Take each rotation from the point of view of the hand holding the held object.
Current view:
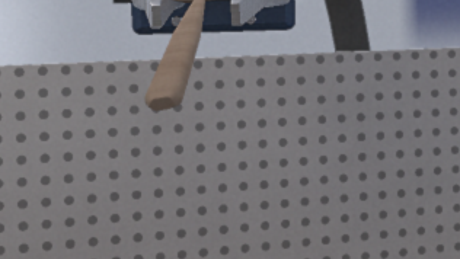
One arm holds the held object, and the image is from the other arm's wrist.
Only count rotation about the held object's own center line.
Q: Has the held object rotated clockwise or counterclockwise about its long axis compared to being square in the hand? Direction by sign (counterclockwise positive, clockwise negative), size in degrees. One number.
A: -6
